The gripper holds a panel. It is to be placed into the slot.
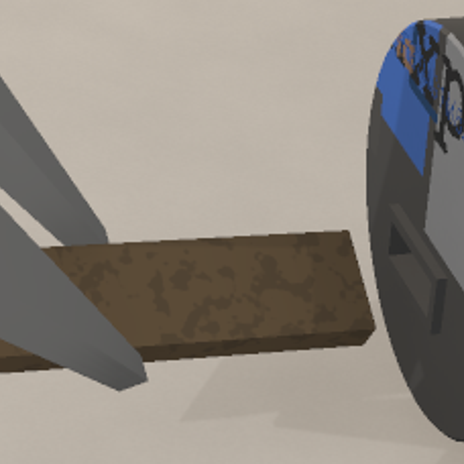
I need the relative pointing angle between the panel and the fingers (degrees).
55°

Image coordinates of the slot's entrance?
x=409, y=269

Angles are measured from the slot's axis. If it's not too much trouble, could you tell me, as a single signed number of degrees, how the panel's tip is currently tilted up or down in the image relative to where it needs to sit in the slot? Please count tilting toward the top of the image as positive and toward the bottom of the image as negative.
-3°

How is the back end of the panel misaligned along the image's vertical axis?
Tilted up

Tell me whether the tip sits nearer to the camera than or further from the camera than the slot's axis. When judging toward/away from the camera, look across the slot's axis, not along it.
Further

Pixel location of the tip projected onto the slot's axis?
x=360, y=274

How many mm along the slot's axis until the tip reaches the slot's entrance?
8.4 mm

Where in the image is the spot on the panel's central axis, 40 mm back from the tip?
x=123, y=303

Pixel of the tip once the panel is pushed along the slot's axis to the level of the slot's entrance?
x=405, y=282

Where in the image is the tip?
x=357, y=287

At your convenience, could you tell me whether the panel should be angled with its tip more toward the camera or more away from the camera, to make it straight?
Toward

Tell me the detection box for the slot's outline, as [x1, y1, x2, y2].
[388, 221, 431, 318]

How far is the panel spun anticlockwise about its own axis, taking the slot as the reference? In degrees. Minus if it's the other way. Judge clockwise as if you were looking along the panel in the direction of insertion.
-30

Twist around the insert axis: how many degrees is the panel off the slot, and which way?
30°, clockwise

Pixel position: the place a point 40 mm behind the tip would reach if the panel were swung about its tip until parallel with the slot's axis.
x=118, y=315

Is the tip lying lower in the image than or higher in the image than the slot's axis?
Lower

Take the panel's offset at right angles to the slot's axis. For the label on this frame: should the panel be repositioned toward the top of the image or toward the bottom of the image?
Top
